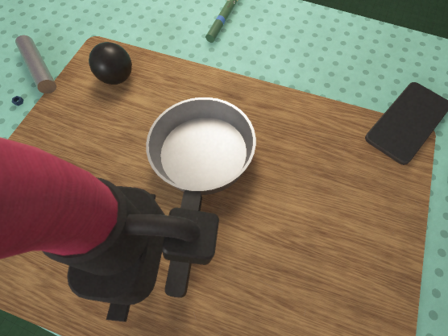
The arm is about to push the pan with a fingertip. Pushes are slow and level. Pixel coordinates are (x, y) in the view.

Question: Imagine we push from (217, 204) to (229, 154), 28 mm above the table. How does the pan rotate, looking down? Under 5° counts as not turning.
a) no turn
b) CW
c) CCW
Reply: c
